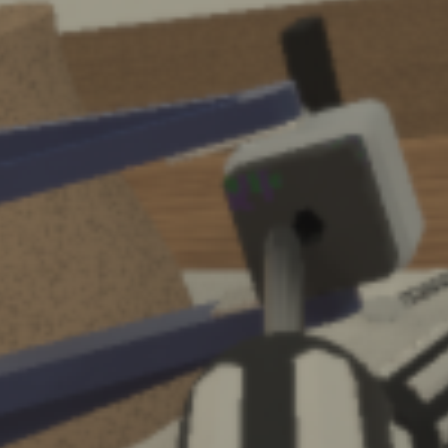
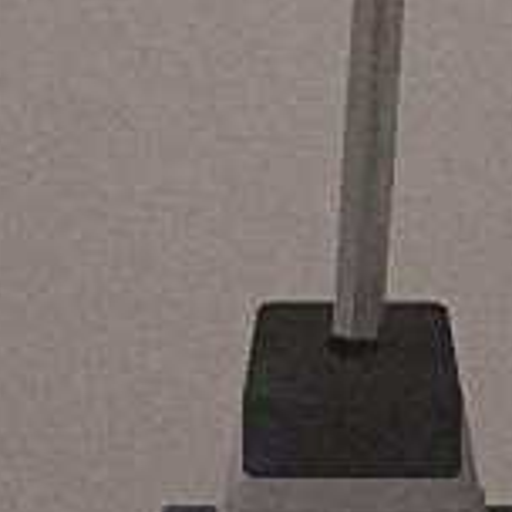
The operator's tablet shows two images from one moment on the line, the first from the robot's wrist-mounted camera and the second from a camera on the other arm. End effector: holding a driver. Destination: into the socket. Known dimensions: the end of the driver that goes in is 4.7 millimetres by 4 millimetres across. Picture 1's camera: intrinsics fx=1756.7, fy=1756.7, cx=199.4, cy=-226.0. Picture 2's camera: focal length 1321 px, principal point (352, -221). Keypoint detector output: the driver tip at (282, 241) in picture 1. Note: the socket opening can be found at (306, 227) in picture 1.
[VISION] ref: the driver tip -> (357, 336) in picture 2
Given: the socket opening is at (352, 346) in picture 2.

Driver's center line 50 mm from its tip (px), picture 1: (285, 383)
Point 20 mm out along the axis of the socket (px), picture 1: (277, 272)
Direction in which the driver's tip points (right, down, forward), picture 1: [0.04, -0.03, 1.00]
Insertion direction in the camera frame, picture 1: [0.24, -0.02, 0.97]
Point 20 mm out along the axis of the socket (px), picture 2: (352, 125)
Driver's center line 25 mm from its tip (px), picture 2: (375, 44)
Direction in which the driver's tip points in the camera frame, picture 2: [-0.07, 0.99, -0.15]
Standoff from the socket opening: 2.3 mm
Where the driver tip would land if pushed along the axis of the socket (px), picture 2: (357, 362)
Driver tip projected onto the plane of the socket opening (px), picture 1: (285, 236)
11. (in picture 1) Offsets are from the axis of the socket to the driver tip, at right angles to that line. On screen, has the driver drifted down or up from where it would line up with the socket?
Down
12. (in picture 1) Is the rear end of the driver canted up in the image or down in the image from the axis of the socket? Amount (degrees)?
0°
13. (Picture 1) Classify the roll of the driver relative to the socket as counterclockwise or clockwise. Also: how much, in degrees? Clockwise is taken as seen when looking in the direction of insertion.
Hard to tell from this view: probably between 19° clockwise and 10° counterclockwise. I'd look again from closer, or from another side.
